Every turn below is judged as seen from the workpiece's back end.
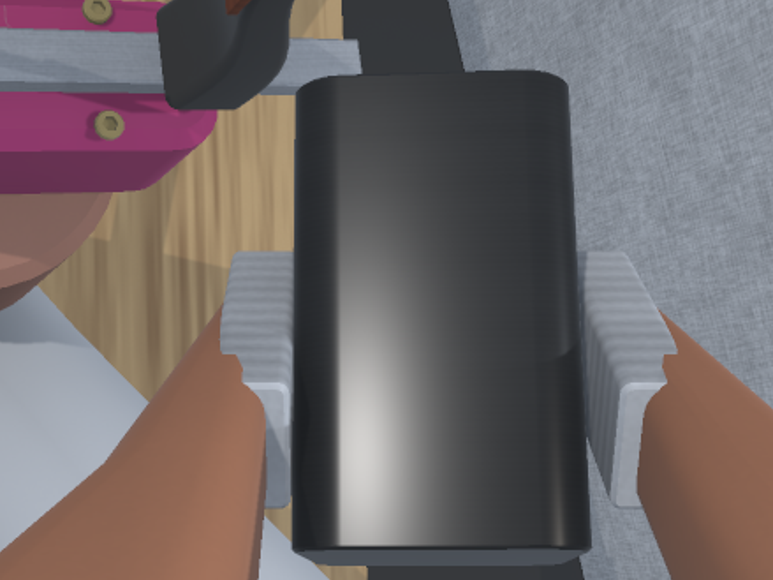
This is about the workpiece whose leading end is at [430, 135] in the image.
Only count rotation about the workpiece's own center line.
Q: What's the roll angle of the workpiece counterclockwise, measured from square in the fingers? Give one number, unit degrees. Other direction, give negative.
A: 4
